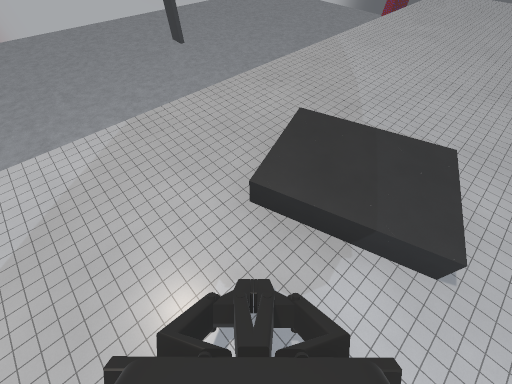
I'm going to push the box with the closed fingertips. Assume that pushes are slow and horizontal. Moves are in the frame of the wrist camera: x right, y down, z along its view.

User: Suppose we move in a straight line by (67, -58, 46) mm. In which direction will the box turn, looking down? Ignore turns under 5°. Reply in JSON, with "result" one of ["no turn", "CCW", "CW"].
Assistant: {"result": "no turn"}
